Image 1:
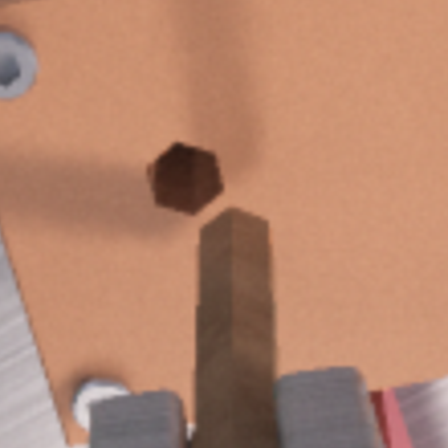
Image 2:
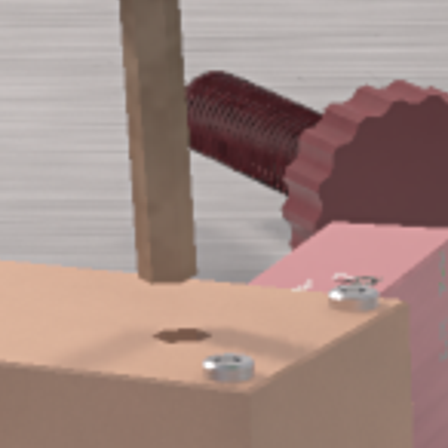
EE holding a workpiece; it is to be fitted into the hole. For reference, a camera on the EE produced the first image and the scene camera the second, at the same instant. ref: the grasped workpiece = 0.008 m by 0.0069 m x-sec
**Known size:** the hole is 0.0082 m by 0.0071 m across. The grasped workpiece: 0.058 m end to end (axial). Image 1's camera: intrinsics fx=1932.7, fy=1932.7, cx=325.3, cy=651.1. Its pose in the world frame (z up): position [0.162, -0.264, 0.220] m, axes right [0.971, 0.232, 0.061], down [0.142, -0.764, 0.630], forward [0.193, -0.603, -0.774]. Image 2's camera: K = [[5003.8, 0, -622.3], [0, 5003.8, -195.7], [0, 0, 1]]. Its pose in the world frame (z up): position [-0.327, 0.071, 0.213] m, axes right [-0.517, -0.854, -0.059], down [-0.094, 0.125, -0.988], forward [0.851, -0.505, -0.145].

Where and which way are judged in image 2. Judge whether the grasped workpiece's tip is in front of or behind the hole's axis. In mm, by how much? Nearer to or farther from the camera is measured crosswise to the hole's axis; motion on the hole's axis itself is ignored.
Behind, 5.9 mm
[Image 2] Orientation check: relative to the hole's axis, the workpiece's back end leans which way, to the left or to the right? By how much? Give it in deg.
Left, 1.6°
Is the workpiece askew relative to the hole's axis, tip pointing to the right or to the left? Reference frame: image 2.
Right
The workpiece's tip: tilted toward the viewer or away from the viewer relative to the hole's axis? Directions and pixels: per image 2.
Away
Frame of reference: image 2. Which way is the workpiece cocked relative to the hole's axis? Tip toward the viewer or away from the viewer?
Away
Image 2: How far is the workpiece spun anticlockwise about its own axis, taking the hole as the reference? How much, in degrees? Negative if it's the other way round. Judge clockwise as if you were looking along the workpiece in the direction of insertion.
-4.0
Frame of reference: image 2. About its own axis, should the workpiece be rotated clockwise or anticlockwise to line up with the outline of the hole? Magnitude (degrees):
Anticlockwise, 4.0°
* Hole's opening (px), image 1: (185, 179)
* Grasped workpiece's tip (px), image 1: (236, 243)
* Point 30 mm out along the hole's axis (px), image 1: (187, 329)
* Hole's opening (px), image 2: (182, 335)
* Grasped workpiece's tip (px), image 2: (167, 275)
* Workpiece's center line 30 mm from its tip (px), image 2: (153, 60)
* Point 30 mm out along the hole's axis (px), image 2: (174, 115)
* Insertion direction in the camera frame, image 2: [0.06, 0.99, 0.15]
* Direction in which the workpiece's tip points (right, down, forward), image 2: [0.10, 0.97, 0.21]
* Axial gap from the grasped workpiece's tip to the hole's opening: 6.8 mm
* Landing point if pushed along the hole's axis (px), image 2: (169, 324)
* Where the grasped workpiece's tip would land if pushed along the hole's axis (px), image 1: (234, 212)
